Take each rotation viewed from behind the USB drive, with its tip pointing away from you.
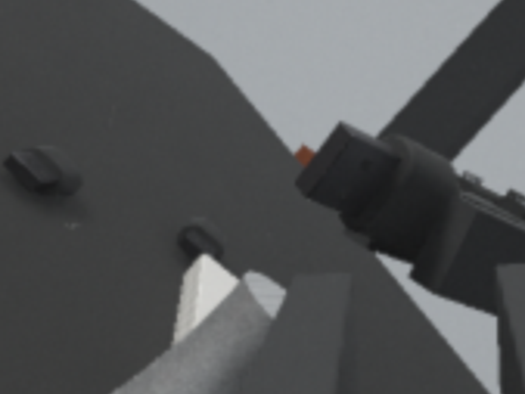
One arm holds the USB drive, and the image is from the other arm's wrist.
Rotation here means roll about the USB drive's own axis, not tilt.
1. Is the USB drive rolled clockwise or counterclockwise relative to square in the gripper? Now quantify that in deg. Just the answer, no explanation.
counterclockwise, 13.0°

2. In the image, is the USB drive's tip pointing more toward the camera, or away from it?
toward

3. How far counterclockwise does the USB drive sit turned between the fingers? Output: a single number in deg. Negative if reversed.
13.0
